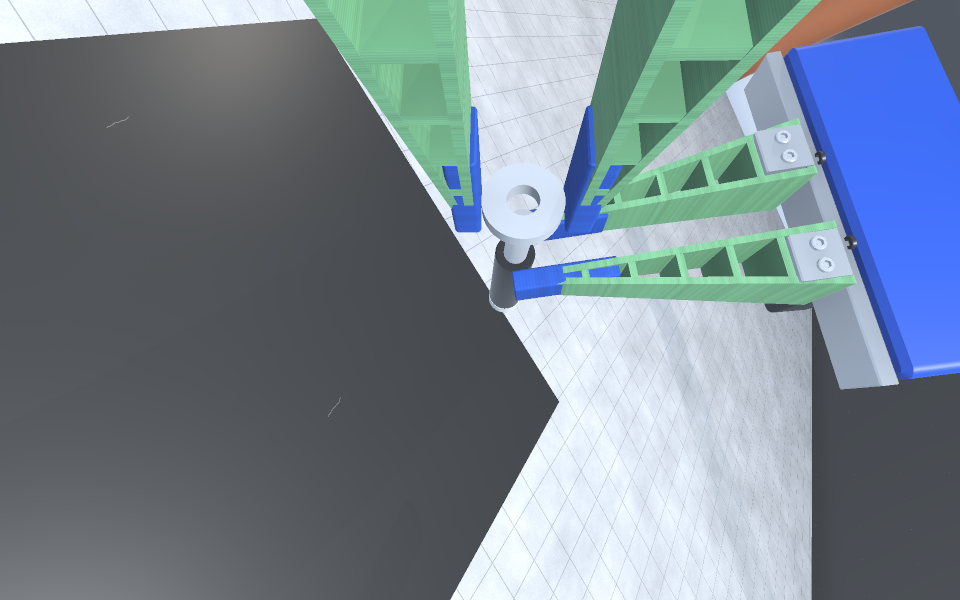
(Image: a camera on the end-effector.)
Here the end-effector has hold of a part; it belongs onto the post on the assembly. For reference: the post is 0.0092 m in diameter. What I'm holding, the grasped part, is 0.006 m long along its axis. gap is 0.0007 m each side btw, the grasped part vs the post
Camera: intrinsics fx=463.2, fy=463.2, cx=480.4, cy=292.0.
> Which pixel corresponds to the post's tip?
[523, 221]
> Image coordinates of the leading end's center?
[522, 208]
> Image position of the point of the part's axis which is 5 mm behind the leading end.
[523, 201]
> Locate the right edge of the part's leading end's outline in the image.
[562, 216]
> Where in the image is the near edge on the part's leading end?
[513, 245]
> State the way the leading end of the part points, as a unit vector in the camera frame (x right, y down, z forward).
[0.03, 0.27, 0.96]
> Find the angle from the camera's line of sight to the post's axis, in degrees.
25°
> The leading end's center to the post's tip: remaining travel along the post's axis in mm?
3 mm
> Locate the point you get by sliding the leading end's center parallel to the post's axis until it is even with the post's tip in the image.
[521, 212]
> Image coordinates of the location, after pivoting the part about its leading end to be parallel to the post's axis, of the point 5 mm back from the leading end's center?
[523, 201]
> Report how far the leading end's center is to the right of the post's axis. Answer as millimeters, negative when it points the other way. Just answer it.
-1
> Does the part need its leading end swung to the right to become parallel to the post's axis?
no
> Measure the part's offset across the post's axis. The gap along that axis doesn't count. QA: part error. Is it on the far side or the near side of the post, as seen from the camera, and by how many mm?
Far side, 3 mm
